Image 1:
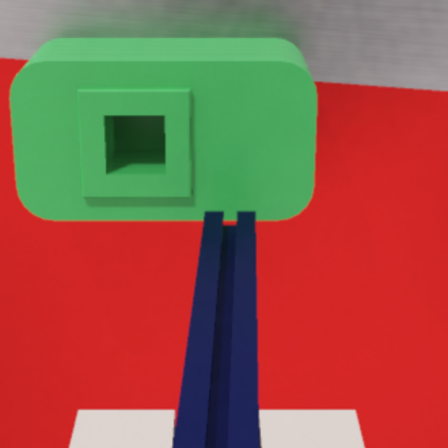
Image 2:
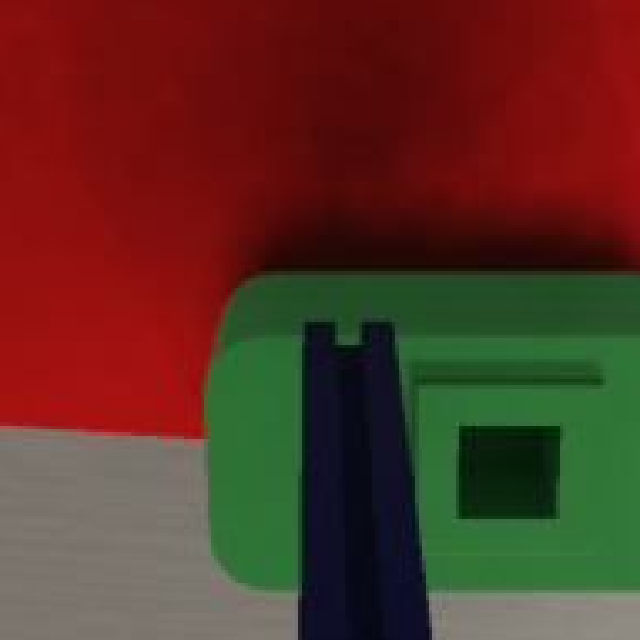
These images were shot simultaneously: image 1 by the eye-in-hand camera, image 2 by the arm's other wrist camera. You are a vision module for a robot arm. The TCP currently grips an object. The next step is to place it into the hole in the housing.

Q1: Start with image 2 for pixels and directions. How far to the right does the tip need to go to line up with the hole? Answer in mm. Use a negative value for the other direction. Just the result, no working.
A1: 17

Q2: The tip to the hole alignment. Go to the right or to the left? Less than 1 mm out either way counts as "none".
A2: Right

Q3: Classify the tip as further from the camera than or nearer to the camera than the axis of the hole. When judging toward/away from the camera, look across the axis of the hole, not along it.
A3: Nearer

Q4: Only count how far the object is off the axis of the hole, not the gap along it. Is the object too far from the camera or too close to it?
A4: Too close to the camera, by 18 mm.

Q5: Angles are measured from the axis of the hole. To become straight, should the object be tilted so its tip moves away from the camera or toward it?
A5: It should be tilted so its tip moves away from the camera.

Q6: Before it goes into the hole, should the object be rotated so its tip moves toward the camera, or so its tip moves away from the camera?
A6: It should be rotated so its tip moves away from the camera.

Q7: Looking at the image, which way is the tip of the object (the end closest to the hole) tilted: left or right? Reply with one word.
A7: left

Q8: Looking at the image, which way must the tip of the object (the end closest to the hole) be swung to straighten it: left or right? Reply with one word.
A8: right

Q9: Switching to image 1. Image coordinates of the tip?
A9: (230, 235)

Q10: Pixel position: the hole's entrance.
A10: (135, 145)

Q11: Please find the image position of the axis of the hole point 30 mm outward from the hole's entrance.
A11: (123, 189)

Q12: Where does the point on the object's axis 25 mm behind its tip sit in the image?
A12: (227, 279)

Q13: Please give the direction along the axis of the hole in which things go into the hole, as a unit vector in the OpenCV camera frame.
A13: [0.00, -0.40, 0.92]

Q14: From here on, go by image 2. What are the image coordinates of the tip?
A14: (348, 364)

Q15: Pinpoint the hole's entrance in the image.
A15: (508, 473)

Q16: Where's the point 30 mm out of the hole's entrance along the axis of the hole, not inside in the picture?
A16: (527, 577)

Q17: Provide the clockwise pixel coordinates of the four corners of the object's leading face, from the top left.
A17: (302, 321), (393, 320), (393, 406), (304, 406)

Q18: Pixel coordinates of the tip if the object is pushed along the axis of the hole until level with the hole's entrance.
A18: (349, 342)

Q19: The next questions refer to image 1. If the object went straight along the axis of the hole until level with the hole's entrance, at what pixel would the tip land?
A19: (229, 222)
